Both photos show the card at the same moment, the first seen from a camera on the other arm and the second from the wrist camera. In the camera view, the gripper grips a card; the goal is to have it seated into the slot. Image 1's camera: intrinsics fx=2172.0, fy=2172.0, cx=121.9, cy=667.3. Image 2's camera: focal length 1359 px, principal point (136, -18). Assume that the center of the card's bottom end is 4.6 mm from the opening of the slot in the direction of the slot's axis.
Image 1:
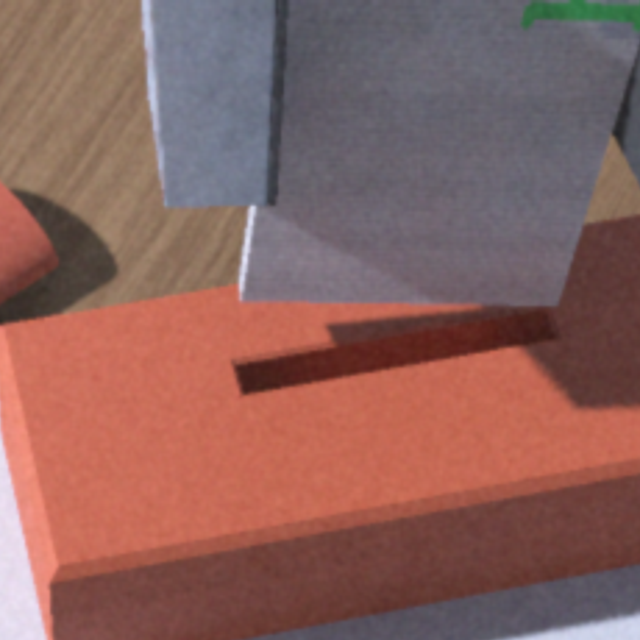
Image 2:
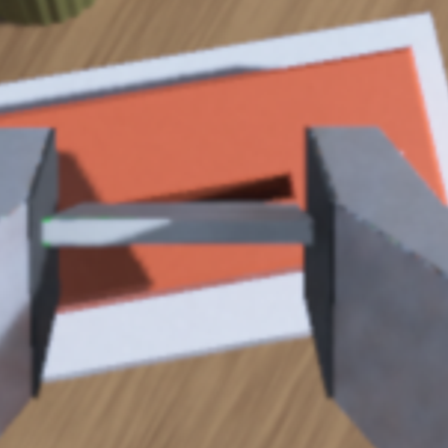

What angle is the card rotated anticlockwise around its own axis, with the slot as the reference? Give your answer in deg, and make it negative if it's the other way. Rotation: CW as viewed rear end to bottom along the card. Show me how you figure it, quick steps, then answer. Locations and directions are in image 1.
Across its bottom, its midline runs from (239, 293) to (554, 298)
Matched to the slot, that would run from (244, 313) to (548, 278)
So it's rolled about 10° clockwise
Answer: -10

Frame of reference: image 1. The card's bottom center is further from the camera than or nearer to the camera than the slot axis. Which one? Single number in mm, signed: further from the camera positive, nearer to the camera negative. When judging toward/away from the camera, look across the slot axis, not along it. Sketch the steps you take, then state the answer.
Bottom at (398, 295), slot at (397, 349)
Gap along the axis ≈ 4.6 mm
Pushed straight in, it lands at (391, 331)
Its miss has a component of 16.6 px further from the camera
Scale that way ≈ 10.77 px/mm
Offset = 16.6 / 10.77 = 1.5 mm
Answer: 1.5

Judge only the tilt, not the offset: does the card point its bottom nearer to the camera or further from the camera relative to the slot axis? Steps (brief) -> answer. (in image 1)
Bottom at (398, 295)
20 mm back along its center line: (446, 82)
If it were straight, that would be at (433, 119)
The difference has a component of 41.5 px further from the camera
At about 11.6 px/mm, that's 41.5 / 11.6 = 3.6 mm
Its rear end leans asin(3.6 / 20) = 10° that way, so its bottom points nearer to the camera
Answer: Nearer

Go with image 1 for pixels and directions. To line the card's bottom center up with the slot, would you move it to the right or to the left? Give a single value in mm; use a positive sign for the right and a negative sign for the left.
0.7
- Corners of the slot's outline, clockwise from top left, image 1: (235, 361), (546, 306), (557, 336), (244, 392)
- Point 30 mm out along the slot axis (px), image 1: (451, 84)
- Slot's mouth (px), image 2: (185, 203)
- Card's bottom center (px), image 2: (189, 213)
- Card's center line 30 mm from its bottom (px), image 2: (177, 230)
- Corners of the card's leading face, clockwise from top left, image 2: (82, 203), (297, 203), (297, 222), (82, 222)
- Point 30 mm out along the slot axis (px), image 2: (193, 163)
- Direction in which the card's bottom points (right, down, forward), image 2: [0.07, 0.11, 0.99]
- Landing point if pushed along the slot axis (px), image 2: (188, 217)

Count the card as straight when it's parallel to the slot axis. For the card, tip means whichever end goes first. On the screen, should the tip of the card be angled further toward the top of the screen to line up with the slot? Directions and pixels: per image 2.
No

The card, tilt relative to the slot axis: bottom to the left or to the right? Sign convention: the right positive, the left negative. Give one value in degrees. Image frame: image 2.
4

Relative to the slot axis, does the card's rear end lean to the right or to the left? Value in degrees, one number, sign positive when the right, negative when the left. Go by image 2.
-4

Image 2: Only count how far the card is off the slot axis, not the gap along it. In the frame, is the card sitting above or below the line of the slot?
Below

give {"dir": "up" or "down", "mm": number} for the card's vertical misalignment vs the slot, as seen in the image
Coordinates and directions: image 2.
{"dir": "down", "mm": 1.7}
